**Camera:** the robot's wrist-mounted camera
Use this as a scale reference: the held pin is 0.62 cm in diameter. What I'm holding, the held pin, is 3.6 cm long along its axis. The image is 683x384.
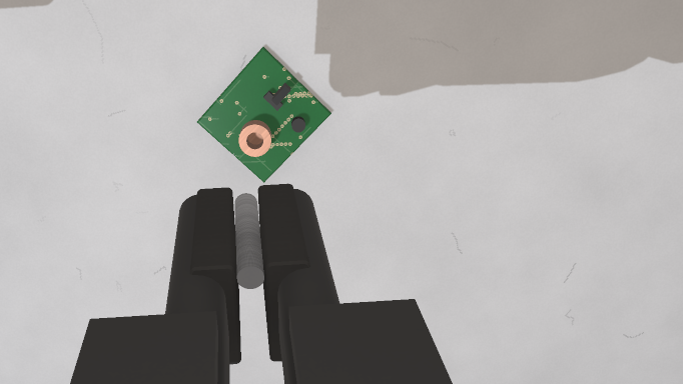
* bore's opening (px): (255, 140)
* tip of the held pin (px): (246, 203)
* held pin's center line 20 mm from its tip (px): (248, 240)
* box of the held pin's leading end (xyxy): [234, 193, 257, 213]
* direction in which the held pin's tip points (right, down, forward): [-0.04, -0.53, 0.84]
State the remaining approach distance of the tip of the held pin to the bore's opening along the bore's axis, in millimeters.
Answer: Can't tell exactly when looking along the axis: probably 68 to 93 mm. A look from the side would help.
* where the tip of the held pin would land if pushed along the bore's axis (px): (255, 140)
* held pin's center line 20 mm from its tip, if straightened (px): (242, 229)
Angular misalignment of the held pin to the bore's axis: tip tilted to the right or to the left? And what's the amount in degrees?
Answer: 4 degrees left
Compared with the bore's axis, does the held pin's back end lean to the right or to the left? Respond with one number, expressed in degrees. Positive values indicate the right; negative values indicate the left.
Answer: +4
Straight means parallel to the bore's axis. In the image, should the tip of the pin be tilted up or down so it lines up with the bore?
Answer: down
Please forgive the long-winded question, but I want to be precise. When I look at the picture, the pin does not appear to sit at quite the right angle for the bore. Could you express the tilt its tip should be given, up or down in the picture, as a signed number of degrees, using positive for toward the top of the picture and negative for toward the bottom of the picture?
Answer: -9°
